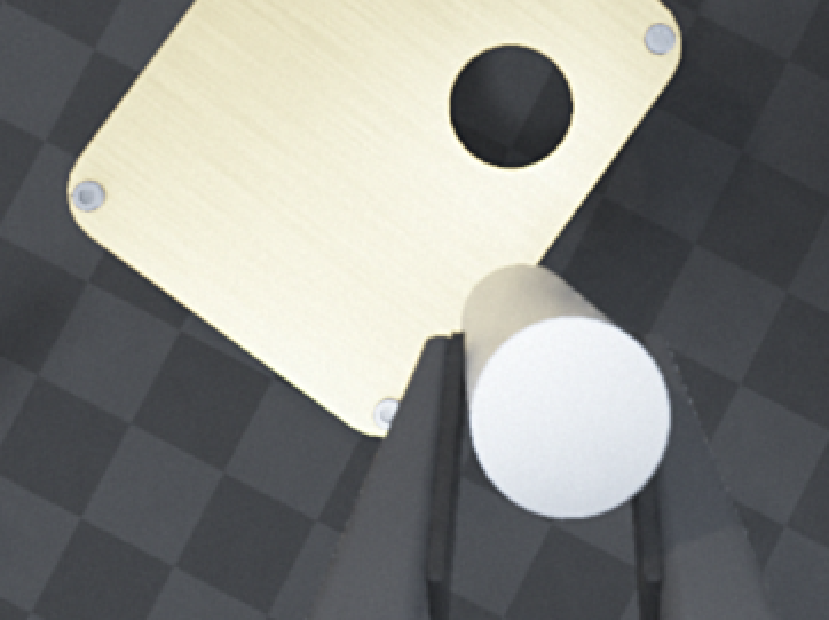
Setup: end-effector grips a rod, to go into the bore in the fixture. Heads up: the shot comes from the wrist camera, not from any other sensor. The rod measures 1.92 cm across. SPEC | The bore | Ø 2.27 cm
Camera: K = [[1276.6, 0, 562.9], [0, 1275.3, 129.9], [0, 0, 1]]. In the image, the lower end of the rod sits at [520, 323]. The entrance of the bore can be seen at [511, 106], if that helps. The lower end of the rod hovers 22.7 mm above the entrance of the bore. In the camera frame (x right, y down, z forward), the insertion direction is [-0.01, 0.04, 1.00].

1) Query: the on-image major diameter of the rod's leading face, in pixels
121 px

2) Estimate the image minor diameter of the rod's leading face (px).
119 px

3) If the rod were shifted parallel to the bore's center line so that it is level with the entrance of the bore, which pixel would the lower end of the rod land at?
[523, 309]

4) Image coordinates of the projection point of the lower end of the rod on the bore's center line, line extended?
[507, 98]

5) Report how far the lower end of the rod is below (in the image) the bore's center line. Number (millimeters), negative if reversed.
36.0

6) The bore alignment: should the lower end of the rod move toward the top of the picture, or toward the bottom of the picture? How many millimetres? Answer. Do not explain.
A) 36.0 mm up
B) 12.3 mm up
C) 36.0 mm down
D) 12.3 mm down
A

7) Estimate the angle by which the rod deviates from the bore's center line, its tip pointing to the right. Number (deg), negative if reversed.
-5

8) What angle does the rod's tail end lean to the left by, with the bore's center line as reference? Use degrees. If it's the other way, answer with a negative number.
-5
